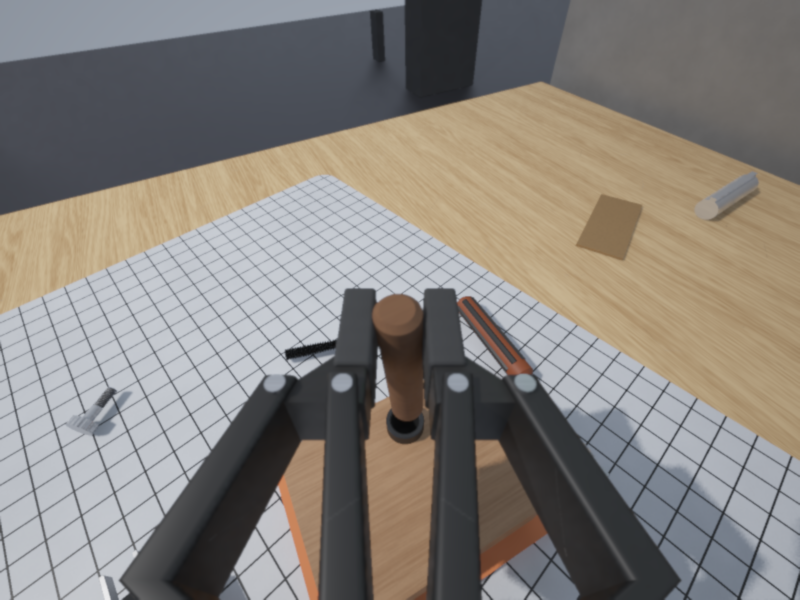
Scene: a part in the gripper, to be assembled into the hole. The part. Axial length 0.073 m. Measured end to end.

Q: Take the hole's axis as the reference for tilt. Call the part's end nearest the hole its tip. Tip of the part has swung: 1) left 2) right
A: 2
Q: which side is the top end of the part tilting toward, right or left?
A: left
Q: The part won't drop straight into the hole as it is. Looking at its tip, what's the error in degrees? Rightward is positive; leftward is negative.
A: +2°
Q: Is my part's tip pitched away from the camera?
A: Yes.
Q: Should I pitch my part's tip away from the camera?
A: No.
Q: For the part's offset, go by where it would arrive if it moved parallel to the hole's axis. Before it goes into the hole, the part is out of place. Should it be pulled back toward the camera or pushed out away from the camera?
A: Pushed out
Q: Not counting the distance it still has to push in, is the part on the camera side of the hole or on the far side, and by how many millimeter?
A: On the camera side, 5.5 mm.
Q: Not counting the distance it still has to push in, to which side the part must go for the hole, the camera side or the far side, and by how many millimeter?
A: To the far side, 5.5 mm.
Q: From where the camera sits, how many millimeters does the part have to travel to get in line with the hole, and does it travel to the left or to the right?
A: 1.2 mm, to the left
